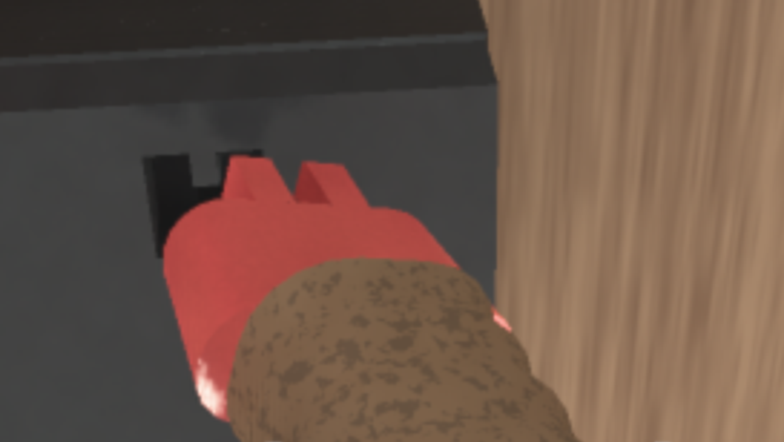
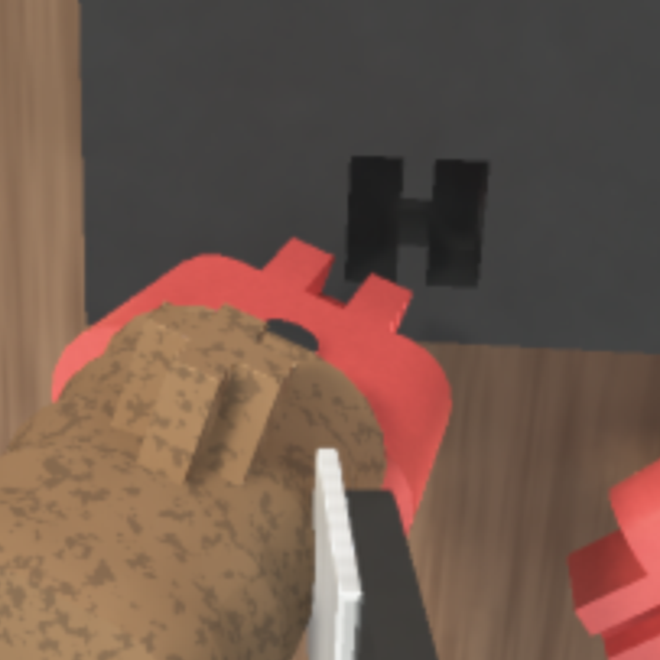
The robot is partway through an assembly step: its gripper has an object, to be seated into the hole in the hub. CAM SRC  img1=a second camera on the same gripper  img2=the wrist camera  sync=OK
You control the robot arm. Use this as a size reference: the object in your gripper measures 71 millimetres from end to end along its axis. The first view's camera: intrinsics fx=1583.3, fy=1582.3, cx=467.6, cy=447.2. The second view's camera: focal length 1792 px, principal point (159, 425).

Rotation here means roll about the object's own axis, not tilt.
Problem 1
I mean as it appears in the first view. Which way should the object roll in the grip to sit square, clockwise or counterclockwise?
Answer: Counterclockwise

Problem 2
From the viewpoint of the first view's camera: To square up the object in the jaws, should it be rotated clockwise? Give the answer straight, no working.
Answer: No

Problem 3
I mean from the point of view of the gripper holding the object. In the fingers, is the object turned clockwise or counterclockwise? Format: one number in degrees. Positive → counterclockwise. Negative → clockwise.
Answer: -17

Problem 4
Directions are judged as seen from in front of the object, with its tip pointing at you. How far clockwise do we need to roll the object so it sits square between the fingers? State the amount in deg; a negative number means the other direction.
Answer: 17
